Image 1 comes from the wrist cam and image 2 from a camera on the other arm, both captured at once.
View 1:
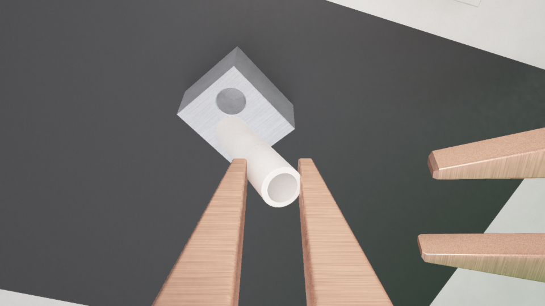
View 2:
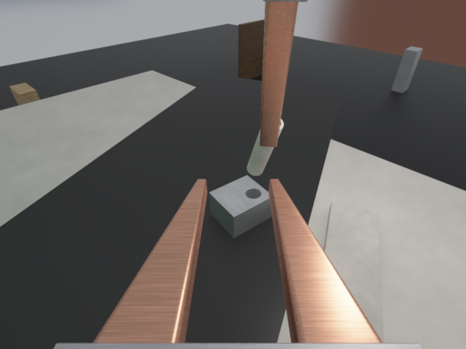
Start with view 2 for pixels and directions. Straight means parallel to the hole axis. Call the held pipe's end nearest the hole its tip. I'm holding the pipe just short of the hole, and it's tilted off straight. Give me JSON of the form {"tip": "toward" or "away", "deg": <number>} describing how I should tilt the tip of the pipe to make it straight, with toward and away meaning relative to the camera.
{"tip": "toward", "deg": 21}
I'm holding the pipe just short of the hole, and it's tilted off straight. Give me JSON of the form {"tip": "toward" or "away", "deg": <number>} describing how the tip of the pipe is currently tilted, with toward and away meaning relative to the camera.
{"tip": "away", "deg": 21}
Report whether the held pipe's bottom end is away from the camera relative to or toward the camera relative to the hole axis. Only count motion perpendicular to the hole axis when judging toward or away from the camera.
toward
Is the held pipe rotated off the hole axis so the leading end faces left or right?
left
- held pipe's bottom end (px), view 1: x=231, y=131
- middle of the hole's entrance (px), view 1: x=231, y=102
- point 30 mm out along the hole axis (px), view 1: x=226, y=129
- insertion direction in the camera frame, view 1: [0.00, -0.54, 0.84]
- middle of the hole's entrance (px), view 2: x=253, y=193
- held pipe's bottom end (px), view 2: x=254, y=168
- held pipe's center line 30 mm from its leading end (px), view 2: x=262, y=150
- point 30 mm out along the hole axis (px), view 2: x=254, y=169
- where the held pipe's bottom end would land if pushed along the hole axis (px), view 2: x=253, y=194
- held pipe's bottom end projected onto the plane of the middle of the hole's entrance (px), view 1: x=235, y=101
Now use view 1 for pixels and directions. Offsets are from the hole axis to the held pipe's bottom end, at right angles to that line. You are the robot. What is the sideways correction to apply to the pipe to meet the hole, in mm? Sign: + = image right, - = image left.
-2.4 mm
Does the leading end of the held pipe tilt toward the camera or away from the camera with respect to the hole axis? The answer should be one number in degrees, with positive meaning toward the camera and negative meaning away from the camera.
-15
